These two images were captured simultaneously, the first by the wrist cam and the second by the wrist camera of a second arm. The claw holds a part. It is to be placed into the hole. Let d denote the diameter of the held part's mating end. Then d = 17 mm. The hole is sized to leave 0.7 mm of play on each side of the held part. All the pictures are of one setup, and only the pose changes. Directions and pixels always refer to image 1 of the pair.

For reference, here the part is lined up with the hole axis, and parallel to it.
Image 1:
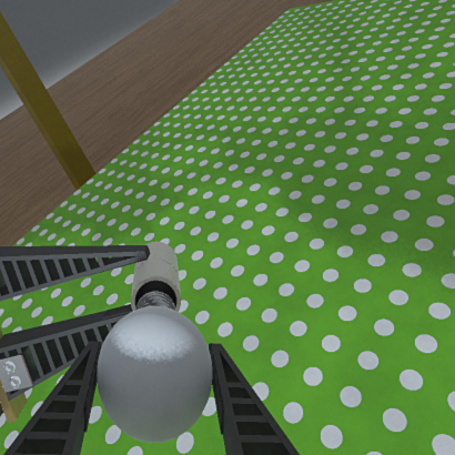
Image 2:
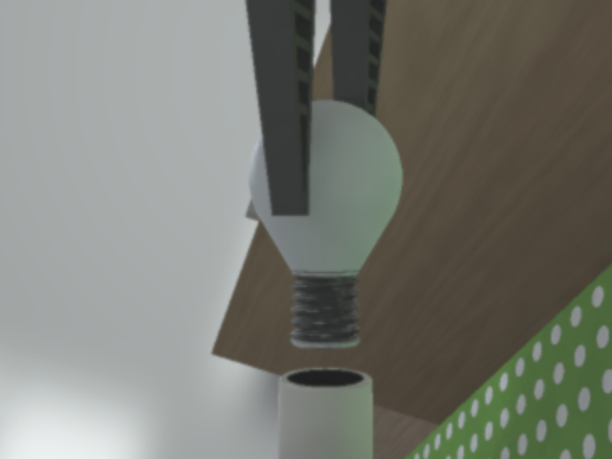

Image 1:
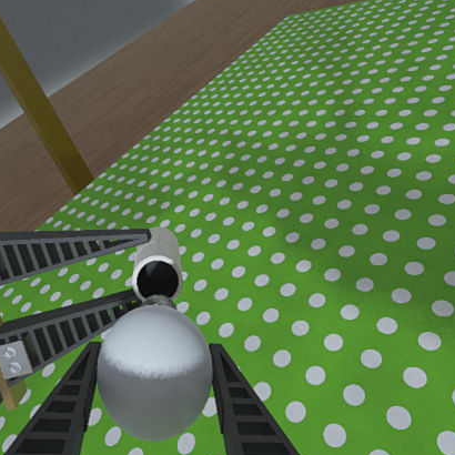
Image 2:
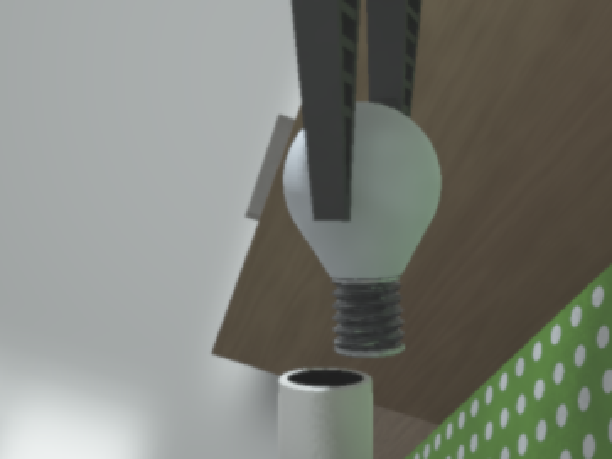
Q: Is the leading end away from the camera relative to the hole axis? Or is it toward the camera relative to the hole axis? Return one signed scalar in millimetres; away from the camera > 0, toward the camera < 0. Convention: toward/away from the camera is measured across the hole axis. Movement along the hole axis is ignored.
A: 11

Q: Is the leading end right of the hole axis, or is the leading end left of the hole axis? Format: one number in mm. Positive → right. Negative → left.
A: 1

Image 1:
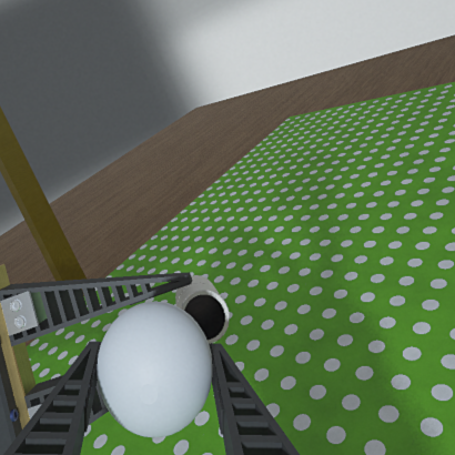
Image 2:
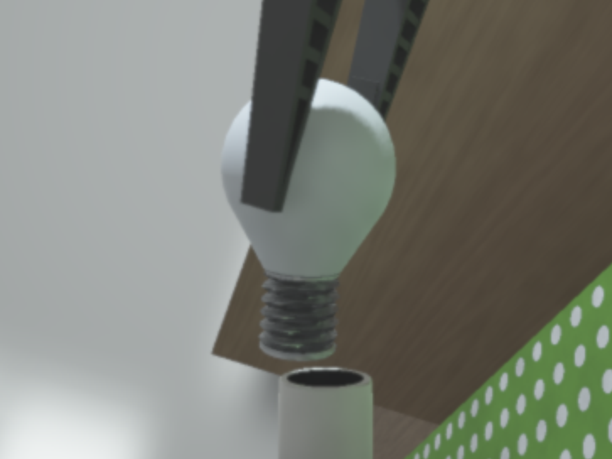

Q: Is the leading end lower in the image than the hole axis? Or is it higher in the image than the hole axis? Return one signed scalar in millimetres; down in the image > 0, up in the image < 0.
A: 0

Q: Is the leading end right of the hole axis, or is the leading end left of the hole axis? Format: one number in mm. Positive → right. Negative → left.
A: -18

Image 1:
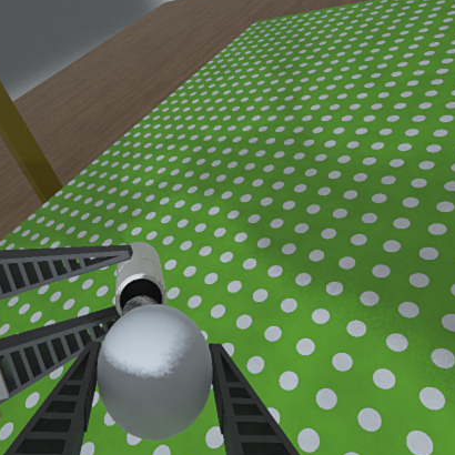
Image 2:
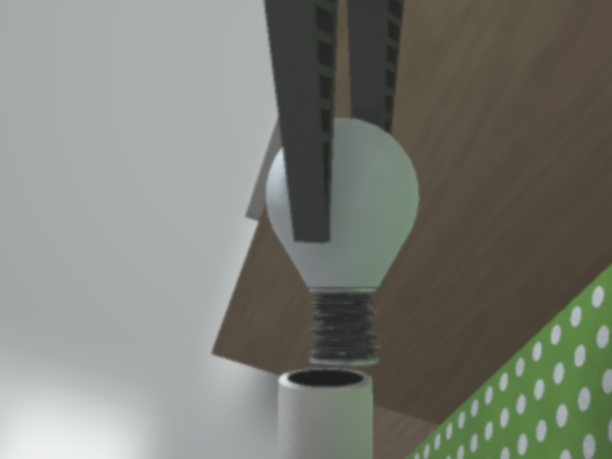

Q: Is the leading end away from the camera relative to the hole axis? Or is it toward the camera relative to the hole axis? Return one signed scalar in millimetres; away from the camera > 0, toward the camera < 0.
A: 5

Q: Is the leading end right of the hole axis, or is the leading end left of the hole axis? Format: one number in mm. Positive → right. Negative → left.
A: 0
